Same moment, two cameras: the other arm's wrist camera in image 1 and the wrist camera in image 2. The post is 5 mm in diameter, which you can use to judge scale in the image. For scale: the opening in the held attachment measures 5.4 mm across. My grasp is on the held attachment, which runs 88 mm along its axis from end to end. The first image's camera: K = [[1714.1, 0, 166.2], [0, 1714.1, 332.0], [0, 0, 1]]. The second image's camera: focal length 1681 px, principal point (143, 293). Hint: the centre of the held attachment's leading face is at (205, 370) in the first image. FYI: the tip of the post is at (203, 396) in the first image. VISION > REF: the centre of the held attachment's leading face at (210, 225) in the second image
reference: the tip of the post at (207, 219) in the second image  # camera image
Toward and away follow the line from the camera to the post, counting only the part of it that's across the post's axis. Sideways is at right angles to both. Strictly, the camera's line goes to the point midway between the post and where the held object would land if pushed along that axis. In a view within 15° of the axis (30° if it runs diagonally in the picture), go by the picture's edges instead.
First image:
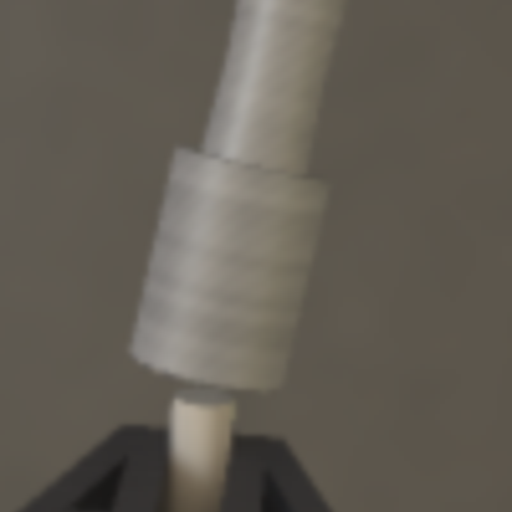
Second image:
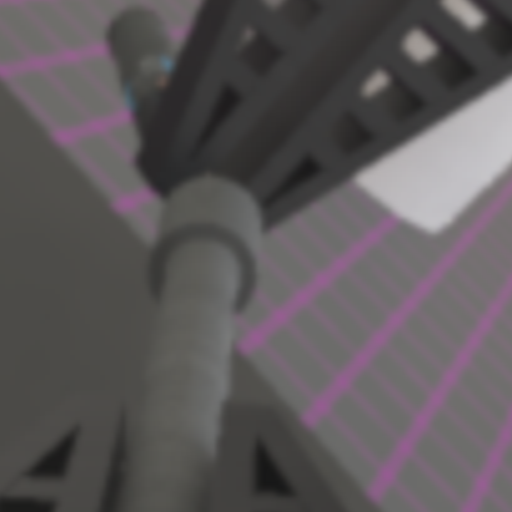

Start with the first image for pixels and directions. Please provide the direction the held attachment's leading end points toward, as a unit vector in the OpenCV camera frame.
[-0.22, 0.96, 0.17]
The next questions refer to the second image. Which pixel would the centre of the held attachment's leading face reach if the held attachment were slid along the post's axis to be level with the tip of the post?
(207, 219)
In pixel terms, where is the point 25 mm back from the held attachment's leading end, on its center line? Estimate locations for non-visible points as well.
(198, 297)
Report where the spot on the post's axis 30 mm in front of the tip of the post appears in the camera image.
(243, 311)
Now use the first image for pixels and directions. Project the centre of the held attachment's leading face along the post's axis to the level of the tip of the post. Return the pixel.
(203, 396)
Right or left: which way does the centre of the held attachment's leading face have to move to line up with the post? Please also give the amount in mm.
0.0 mm
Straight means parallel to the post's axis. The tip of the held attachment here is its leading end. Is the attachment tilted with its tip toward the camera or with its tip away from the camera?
It's tilted 6° with its tip toward the camera.
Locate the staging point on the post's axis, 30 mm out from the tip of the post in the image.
(227, 36)
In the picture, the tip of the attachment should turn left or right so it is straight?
right
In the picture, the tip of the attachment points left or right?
left
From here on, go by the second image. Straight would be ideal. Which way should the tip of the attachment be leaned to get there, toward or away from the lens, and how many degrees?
Toward the lens, 5°
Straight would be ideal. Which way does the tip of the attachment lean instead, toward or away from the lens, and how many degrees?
Away from the lens, 5°
